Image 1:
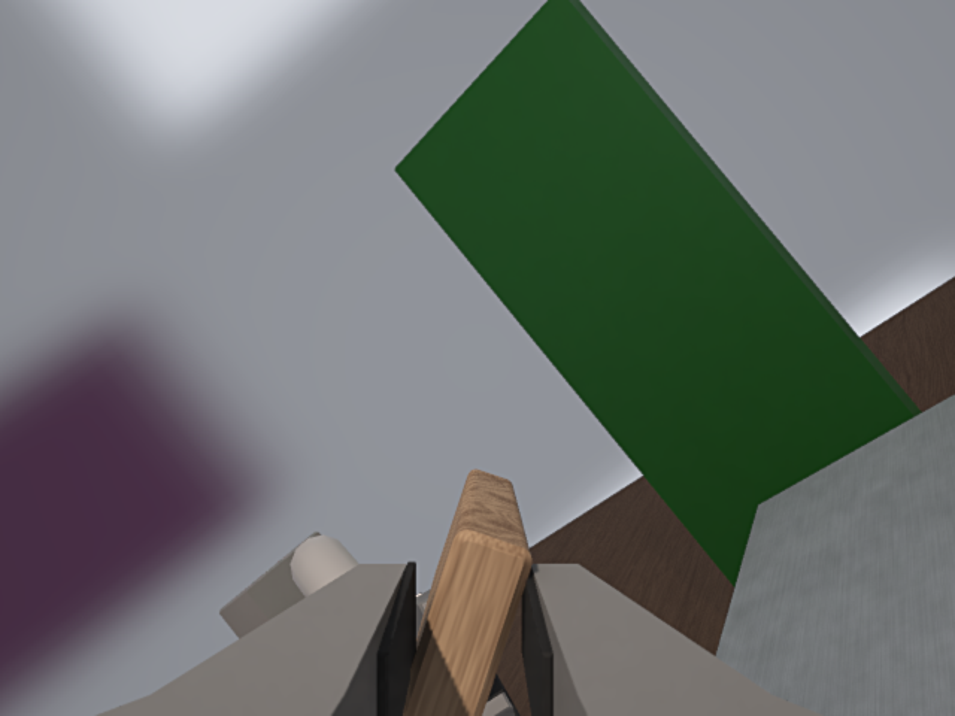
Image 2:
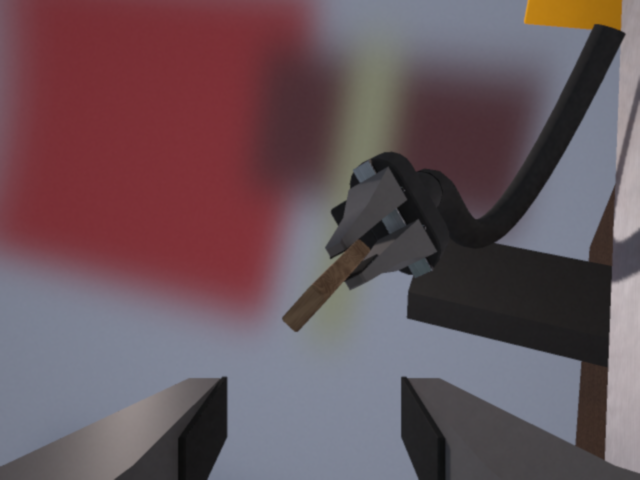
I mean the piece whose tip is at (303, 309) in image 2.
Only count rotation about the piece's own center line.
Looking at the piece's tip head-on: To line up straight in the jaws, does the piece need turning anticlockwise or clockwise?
clockwise
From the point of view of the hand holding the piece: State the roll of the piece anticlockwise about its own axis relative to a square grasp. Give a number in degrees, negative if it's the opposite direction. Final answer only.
-18
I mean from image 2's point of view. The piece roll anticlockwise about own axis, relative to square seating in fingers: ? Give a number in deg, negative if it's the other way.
18
